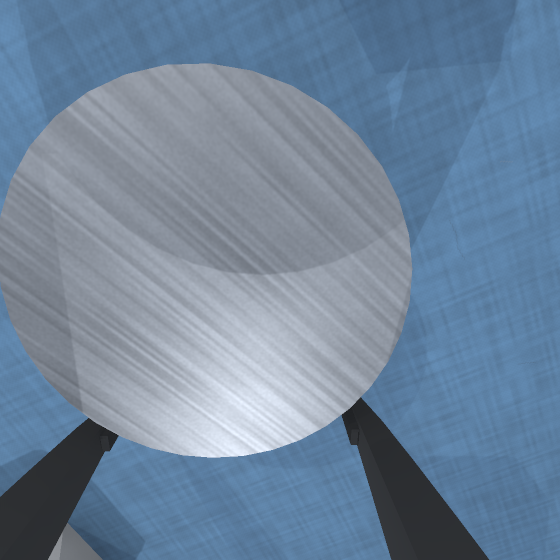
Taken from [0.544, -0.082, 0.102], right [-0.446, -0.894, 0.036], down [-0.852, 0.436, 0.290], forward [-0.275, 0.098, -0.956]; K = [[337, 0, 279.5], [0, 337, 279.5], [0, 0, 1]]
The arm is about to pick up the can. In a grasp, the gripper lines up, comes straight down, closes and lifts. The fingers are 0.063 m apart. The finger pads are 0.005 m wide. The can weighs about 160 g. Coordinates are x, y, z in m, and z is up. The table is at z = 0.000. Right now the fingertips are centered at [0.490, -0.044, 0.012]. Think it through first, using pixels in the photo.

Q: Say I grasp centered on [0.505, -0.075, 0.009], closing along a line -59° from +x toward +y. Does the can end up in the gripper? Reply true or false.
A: Open fingertips: [252, 391] and [370, 223]
Their height above the table: 0.009 m
Way in: a finger hits the can at [404, 227].
Answer: false
